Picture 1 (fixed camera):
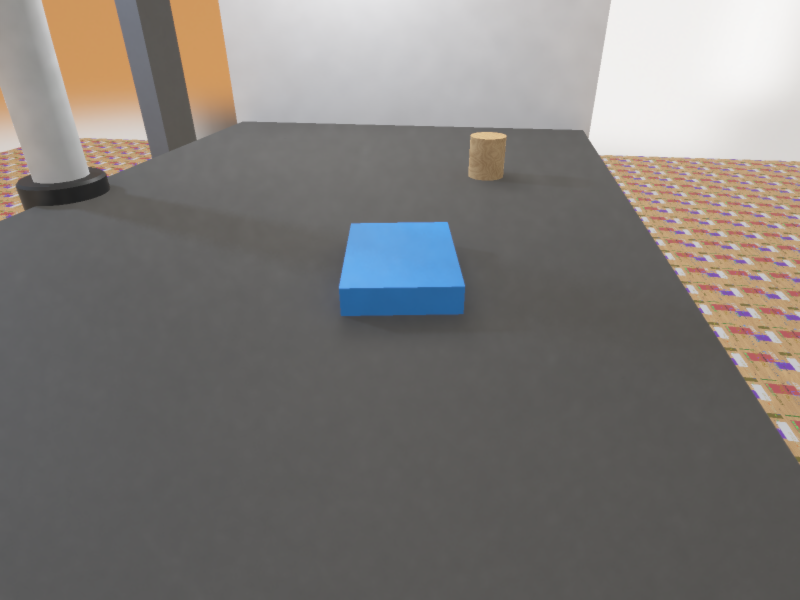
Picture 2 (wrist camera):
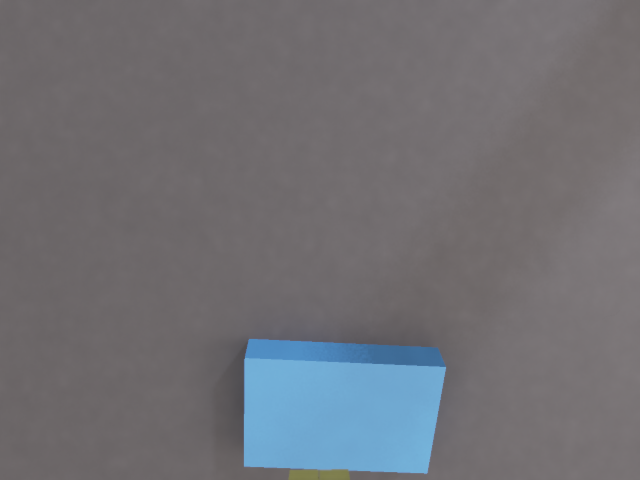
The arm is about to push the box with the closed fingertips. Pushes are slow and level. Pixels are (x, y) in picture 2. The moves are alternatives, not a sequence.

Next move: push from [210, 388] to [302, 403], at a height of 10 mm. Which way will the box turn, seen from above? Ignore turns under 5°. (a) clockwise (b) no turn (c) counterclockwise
b

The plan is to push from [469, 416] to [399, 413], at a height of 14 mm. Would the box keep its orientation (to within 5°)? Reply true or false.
true

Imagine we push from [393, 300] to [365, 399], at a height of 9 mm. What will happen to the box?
It slides, and turns clockwise by about 15° (seen from above).

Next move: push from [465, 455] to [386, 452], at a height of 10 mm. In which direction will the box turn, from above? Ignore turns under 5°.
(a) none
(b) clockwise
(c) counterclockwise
b

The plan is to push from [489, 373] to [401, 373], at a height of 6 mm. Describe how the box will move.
It slides, and turns counterclockwise by about 10° (seen from above).
